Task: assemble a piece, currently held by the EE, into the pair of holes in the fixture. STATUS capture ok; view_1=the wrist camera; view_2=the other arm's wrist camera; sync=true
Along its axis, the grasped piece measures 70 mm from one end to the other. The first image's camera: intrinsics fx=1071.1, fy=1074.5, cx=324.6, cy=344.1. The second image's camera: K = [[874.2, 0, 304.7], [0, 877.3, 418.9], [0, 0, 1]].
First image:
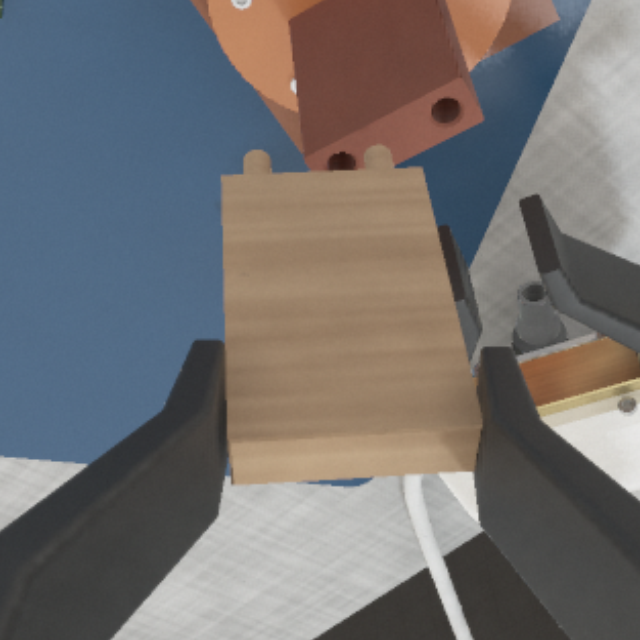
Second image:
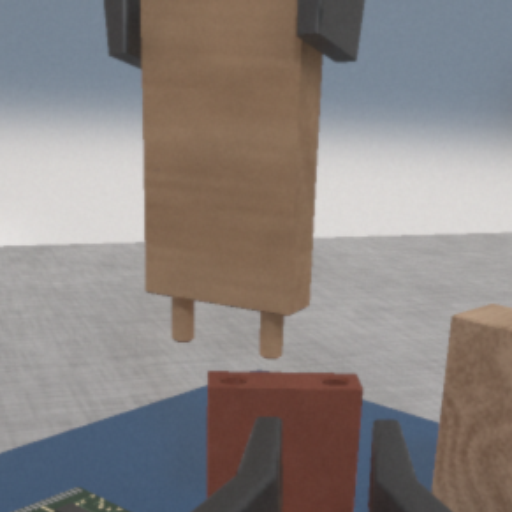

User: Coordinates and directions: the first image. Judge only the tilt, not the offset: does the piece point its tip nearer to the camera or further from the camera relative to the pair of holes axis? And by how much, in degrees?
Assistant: 0°
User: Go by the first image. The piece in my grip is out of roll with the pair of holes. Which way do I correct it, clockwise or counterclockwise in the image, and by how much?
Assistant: Counterclockwise, by 30°.
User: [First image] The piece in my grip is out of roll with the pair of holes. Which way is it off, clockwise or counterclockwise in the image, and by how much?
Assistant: Clockwise, by 30°.
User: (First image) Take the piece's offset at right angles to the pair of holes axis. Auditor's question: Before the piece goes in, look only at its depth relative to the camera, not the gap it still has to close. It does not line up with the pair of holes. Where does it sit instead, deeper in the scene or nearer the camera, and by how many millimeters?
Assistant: Nearer the camera, 2.7 mm
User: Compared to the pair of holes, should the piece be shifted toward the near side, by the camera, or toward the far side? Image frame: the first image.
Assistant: Toward the far side, 2.7 mm.
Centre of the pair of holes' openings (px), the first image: (393, 139)
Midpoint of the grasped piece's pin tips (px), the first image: (317, 156)
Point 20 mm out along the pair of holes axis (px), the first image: (407, 206)
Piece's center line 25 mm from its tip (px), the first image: (328, 245)
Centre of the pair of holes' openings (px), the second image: (284, 380)
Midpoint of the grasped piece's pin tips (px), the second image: (225, 348)
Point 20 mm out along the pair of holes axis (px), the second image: (288, 289)
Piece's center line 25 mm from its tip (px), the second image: (227, 234)
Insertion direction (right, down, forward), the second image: [-0.05, 0.93, 0.36]
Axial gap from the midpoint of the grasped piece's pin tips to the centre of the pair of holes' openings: 4.6 mm
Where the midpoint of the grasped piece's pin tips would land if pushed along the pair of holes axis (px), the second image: (225, 368)
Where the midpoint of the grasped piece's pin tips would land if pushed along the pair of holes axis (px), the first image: (315, 141)
